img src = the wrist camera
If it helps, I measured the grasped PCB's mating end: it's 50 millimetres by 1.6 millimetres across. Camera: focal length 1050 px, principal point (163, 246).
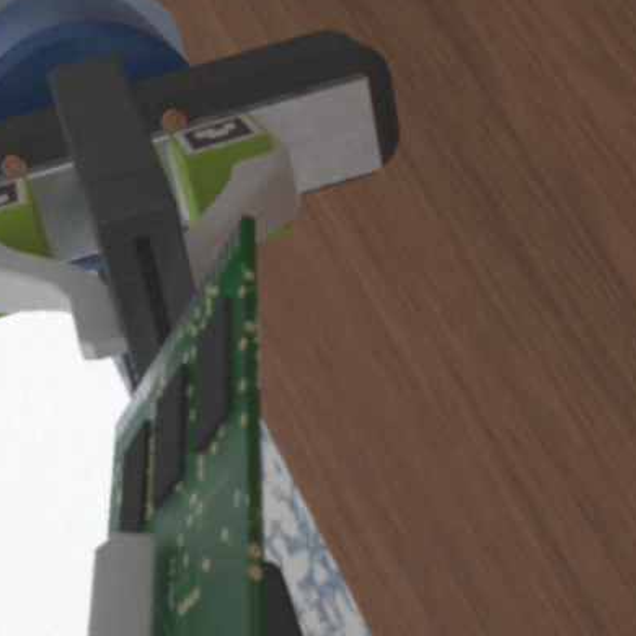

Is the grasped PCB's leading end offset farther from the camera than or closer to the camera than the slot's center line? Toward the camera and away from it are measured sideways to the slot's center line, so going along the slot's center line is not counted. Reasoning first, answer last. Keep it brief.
Leading end at (176, 333), slot at (170, 356)
Gap along the axis ≈ 7.6 mm
Pushed straight in, it lands at (162, 293)
Its miss has a component of 62.0 px closer to the camera
Scale that way ≈ 4.57 px/mm
Offset = 62.0 / 4.57 = 13.6 mm
Final answer: closer
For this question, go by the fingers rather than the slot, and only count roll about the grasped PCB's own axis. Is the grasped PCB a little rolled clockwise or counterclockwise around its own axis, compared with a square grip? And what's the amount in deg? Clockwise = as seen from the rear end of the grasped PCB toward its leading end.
clockwise, 19 deg
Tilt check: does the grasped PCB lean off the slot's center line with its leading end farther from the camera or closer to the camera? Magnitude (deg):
closer, 2 deg
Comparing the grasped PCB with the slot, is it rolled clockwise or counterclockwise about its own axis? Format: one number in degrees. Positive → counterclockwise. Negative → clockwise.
-28
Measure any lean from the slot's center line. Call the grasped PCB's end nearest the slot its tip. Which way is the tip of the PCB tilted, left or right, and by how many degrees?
Right, 17 degrees
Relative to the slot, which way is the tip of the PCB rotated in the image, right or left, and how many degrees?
Right, 17 degrees
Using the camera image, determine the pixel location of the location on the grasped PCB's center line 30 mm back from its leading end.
(168, 545)
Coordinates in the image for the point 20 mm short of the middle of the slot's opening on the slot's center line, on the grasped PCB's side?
(207, 467)
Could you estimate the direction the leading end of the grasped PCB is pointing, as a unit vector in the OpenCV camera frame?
[0.04, -0.76, 0.65]
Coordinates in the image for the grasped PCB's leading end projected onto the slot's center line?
(183, 395)
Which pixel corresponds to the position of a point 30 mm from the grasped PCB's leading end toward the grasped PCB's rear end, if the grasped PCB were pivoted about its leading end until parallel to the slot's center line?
(244, 525)
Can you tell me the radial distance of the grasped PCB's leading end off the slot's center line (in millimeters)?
13.7 mm
